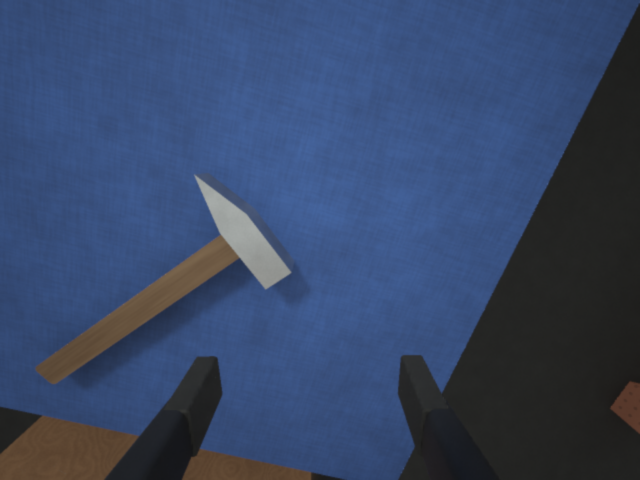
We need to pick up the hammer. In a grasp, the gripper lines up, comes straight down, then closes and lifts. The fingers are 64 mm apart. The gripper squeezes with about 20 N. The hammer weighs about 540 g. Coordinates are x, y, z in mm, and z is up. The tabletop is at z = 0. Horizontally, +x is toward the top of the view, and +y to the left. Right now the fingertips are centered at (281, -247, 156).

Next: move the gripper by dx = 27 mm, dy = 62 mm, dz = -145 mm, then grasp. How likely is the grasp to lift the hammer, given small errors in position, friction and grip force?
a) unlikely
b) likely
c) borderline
b
